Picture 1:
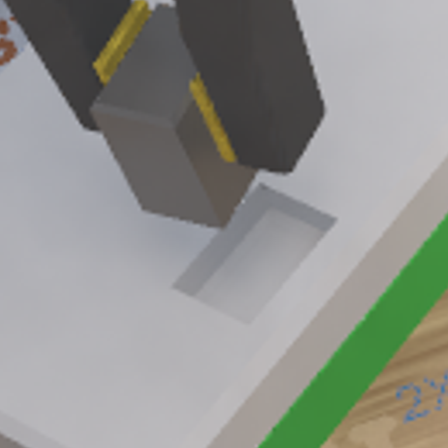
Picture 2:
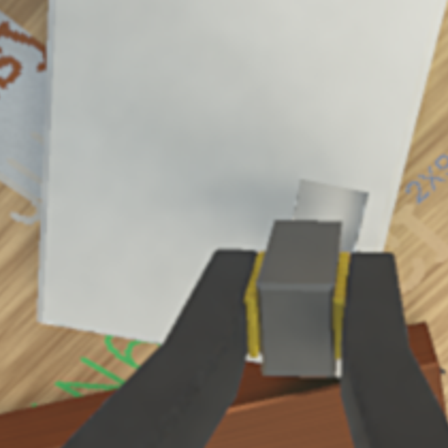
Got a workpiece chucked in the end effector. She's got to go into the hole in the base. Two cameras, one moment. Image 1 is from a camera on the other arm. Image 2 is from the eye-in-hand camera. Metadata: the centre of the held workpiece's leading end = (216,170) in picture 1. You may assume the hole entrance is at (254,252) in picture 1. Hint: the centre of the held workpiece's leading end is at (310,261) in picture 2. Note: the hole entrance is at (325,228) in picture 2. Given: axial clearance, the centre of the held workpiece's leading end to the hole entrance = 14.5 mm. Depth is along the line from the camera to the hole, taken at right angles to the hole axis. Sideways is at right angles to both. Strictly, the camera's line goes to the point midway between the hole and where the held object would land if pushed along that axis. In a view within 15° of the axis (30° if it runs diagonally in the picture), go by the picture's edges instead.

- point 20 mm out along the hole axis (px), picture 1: (208,154)
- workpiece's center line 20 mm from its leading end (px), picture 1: (165,64)
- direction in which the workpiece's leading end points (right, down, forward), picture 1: [0.15, 0.54, 0.83]
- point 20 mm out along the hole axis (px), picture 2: (316,286)
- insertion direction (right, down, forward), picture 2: [0.01, -0.42, 0.91]
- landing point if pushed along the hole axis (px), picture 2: (317,220)
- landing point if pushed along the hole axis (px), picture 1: (250,240)
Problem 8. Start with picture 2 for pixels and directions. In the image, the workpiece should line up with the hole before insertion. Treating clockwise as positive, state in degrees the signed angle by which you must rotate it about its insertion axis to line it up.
+12°
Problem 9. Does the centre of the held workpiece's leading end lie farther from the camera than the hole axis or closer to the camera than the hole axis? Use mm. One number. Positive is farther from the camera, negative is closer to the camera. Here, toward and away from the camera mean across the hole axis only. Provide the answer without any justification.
-1.3
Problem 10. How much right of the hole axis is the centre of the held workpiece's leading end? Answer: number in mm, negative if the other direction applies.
-1.8
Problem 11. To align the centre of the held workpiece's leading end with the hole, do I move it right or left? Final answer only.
right
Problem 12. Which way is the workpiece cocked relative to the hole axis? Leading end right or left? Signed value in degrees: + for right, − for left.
0
